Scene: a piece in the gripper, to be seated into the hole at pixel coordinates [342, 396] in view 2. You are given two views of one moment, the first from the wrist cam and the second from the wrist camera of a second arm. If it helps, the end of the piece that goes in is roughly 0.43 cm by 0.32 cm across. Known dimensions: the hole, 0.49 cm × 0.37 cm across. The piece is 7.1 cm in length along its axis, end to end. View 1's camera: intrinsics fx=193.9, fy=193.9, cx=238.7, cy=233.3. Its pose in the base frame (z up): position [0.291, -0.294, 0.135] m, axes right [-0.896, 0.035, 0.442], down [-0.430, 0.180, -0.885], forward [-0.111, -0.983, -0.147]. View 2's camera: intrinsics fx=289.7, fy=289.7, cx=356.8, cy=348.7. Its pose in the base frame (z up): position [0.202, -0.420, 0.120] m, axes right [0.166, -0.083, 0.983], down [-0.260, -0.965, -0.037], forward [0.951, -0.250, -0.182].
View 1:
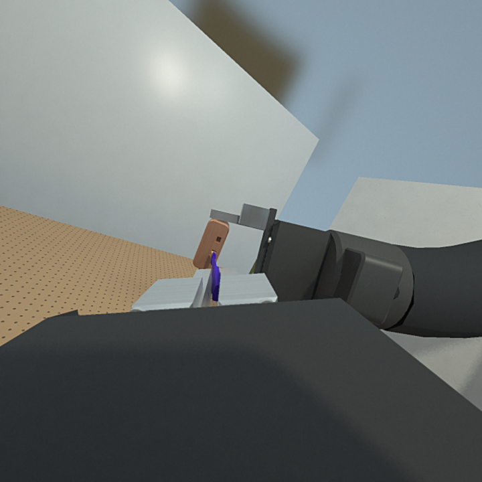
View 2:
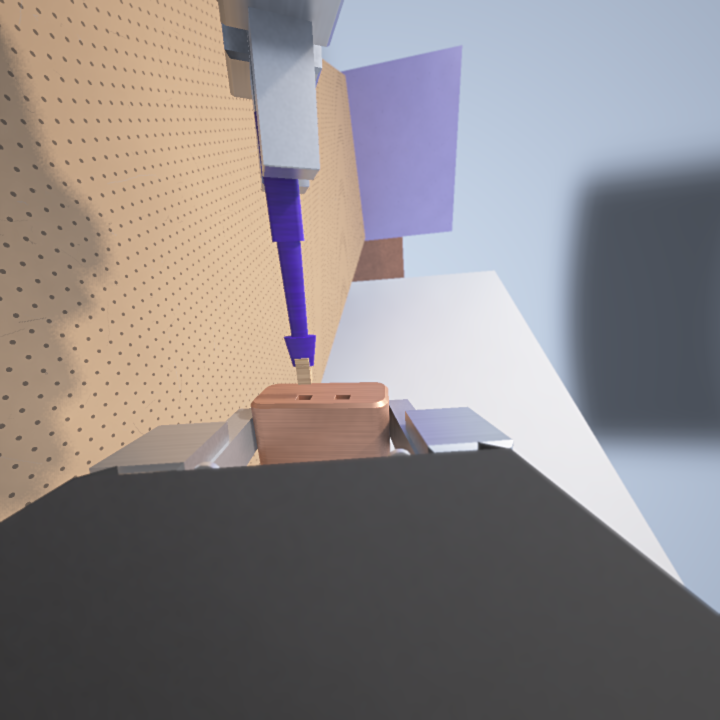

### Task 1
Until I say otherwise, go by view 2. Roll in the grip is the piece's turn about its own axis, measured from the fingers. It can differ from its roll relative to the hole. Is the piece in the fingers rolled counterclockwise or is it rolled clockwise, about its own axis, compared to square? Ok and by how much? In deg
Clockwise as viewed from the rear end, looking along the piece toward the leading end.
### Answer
Hard to tell from this view: somewhere between 48° clockwise and 12° clockwise. I'd look again from closer, or from another side.
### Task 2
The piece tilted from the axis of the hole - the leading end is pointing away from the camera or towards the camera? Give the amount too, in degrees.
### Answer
away, 7°
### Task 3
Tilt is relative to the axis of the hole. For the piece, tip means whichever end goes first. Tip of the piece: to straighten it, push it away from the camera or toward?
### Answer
Toward
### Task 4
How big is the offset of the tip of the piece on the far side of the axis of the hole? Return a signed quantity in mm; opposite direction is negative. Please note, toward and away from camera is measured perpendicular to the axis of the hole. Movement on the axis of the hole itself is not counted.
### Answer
3.1
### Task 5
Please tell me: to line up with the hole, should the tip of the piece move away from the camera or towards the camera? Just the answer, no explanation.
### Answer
towards
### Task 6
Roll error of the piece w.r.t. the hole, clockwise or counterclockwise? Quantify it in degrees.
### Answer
Unclear from this view: somewhere between 19° clockwise and 16° counterclockwise. A closer look or another angle would help.
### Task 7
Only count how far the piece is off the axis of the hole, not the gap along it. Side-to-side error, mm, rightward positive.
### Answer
-11.4 mm
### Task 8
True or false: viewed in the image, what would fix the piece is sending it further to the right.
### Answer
True
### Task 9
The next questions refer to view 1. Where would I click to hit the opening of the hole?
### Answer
(218, 239)
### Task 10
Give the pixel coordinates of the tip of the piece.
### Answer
(212, 253)
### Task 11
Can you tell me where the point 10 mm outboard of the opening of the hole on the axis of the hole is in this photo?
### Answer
(217, 242)
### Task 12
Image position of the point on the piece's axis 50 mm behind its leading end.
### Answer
(215, 276)
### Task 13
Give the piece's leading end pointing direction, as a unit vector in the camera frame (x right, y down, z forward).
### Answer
[-0.16, -0.17, 0.97]
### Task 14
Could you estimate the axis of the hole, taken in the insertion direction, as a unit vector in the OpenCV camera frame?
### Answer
[-0.05, -0.16, 0.99]
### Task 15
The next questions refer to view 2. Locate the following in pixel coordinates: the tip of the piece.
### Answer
(305, 382)
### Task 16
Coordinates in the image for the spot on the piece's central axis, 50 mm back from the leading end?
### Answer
(284, 212)
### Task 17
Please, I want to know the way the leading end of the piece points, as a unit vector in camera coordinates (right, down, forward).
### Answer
[0.04, 0.93, 0.37]
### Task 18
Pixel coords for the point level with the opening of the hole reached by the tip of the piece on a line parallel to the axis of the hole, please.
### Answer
(307, 397)
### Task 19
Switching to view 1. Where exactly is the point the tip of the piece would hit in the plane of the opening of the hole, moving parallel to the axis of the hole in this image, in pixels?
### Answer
(213, 252)
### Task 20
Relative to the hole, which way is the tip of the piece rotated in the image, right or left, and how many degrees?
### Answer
Left, 7 degrees
